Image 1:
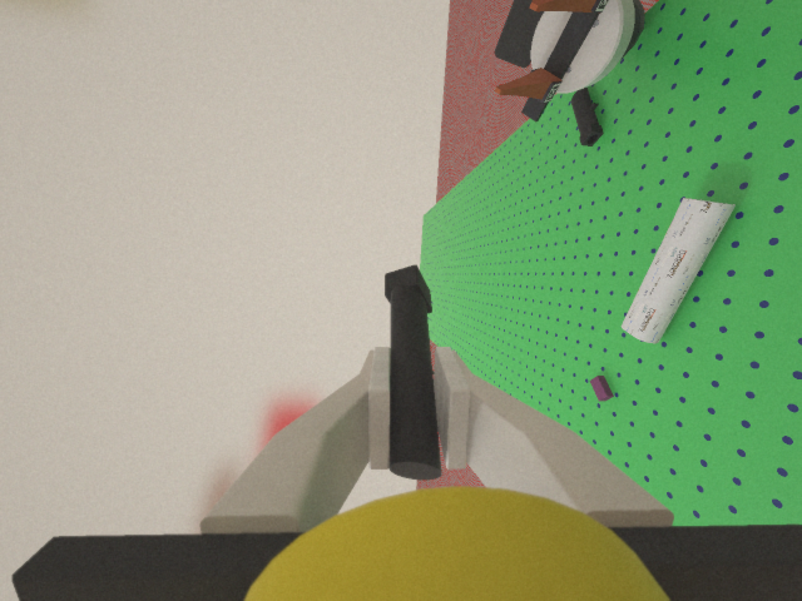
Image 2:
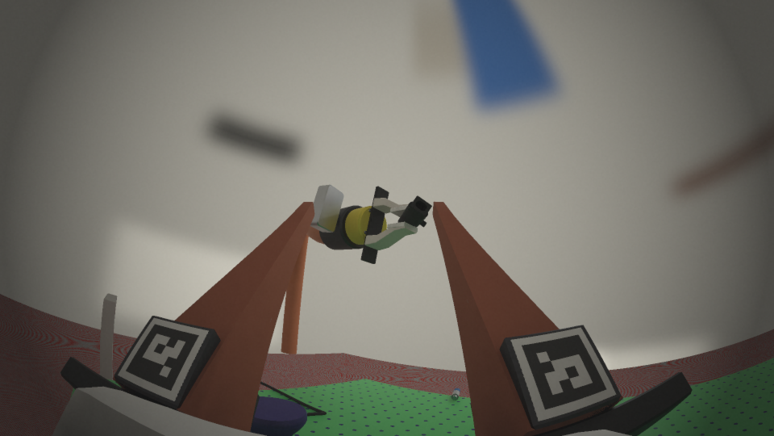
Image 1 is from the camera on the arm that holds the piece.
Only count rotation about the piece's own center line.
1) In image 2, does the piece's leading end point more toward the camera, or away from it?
toward
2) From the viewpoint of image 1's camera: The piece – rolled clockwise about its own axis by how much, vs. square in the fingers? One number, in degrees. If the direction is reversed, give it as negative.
-24
